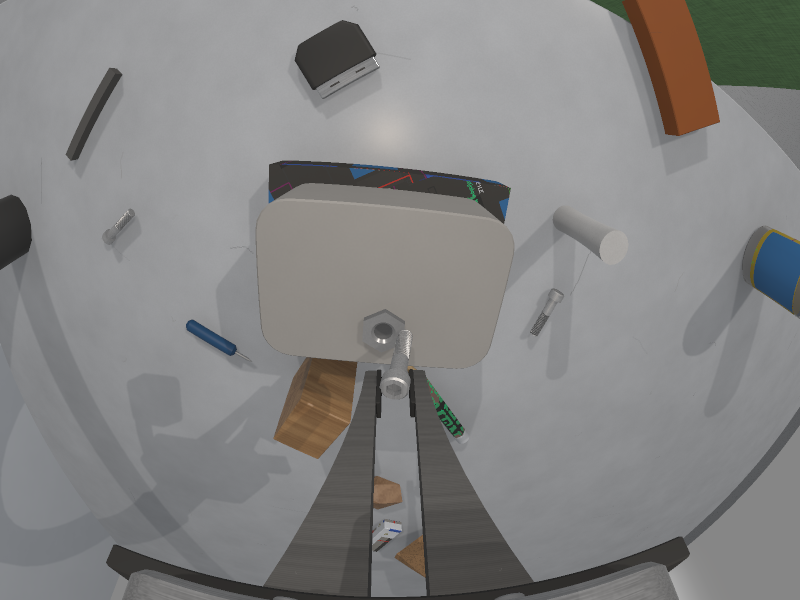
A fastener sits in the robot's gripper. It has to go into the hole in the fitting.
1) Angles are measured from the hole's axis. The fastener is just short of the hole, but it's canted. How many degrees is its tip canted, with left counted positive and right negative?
-8.7°
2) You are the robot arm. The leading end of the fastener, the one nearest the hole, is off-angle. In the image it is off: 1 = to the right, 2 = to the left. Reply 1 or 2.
1
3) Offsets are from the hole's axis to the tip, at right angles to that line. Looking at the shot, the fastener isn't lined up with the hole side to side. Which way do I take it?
Left
